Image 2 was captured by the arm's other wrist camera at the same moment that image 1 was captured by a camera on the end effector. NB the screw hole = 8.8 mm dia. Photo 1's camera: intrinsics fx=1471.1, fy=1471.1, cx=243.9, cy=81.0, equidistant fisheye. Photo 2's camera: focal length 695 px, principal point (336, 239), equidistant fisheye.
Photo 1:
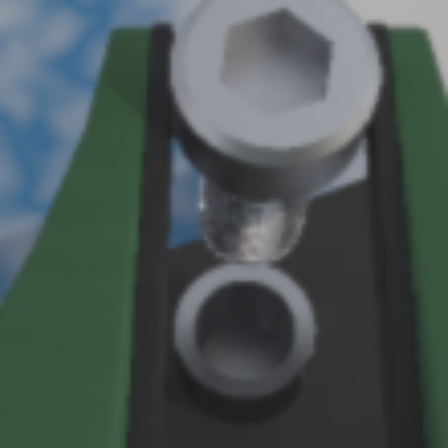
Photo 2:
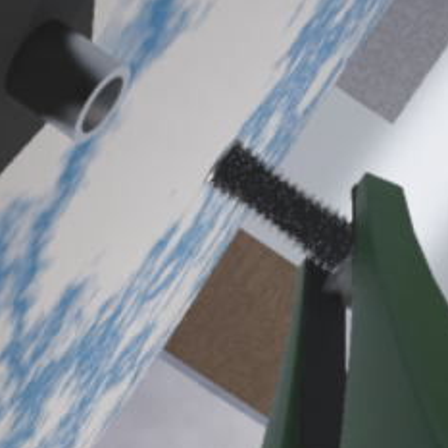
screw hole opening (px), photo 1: (244, 329)
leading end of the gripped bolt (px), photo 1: (250, 218)
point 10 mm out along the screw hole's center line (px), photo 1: (247, 296)
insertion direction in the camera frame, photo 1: [-0.02, 0.41, 0.91]
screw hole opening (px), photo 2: (102, 104)
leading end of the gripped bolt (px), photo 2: (220, 160)
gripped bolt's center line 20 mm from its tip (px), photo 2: (343, 248)
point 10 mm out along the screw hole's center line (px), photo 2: (163, 146)
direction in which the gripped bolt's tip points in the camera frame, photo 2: [-0.81, -0.58, -0.09]
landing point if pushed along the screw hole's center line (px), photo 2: (120, 92)
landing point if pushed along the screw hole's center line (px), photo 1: (246, 281)
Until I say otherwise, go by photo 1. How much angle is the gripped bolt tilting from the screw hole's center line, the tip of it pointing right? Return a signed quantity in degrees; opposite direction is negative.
-2
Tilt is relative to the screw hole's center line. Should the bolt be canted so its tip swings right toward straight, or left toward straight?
Right
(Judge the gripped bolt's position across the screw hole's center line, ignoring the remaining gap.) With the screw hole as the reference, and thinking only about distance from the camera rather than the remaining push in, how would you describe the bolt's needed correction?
Closer to the camera
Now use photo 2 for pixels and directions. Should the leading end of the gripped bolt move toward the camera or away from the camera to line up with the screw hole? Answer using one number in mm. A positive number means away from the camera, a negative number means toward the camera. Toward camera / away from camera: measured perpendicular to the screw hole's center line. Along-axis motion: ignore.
-3.3
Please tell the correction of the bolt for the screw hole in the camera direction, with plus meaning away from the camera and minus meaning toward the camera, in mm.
-3.3 mm
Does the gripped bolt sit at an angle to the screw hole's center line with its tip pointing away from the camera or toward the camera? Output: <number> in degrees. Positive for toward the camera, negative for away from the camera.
1
